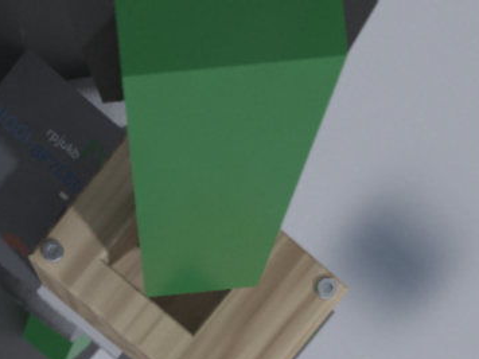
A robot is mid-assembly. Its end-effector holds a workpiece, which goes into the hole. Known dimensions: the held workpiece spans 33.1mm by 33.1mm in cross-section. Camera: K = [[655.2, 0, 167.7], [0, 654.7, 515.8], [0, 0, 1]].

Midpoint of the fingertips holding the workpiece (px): [213, 67]
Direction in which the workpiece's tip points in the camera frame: [0.00, 0.00, 1.00]
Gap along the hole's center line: 0.27 cm
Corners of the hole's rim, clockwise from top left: [176, 166], [266, 243], [192, 334], [102, 258]
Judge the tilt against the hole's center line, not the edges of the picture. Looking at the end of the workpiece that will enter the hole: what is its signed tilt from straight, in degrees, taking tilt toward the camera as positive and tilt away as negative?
3°
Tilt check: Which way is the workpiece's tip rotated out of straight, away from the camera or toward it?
The tip is rotated 3° toward the camera.
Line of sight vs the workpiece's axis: 23°
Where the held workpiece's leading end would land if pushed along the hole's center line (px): [195, 239]
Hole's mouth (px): [184, 250]
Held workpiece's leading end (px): [196, 235]
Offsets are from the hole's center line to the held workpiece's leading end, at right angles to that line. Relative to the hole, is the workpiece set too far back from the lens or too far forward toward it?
Too far back from the lens, 4.0 mm.
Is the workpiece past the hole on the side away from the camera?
Yes
